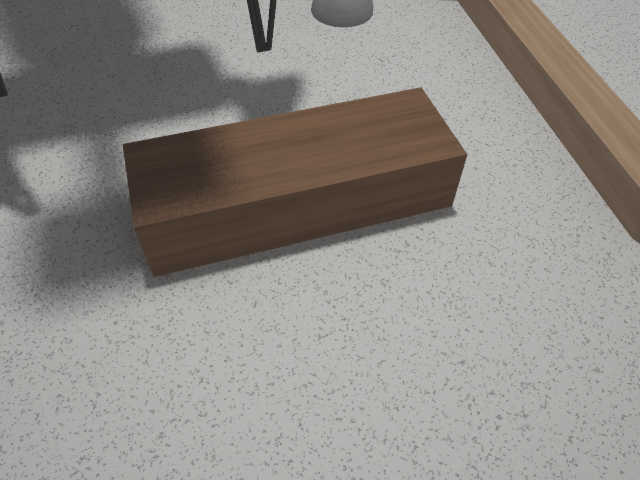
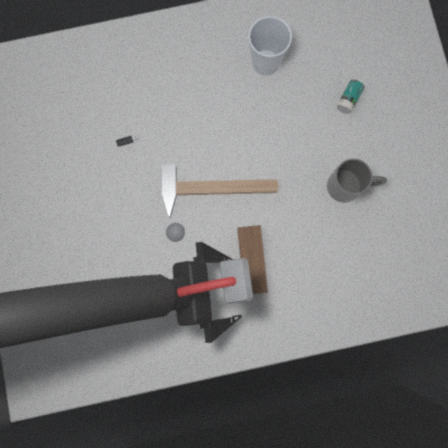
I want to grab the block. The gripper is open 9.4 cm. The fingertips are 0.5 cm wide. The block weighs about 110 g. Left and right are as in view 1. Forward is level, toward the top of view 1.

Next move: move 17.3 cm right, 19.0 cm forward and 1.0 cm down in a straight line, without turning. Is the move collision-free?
Yes
